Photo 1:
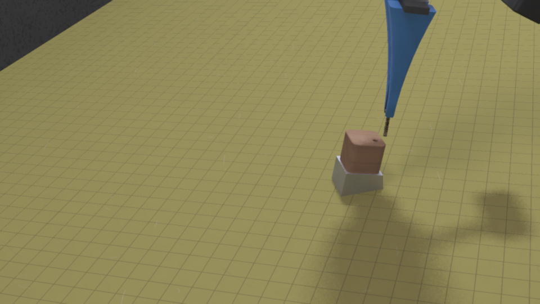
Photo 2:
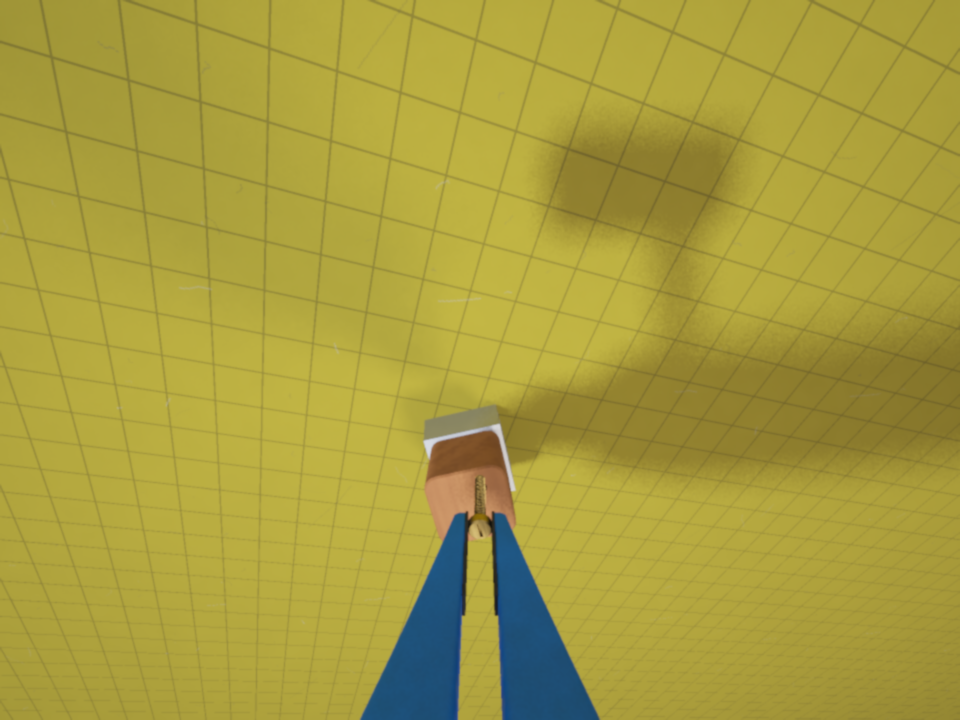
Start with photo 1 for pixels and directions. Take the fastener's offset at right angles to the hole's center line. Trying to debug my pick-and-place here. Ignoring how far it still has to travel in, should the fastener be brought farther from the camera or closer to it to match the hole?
Closer

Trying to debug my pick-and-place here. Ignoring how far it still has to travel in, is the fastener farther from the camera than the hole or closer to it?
Farther

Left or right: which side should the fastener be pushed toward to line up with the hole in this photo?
left

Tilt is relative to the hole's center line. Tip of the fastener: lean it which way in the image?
Left
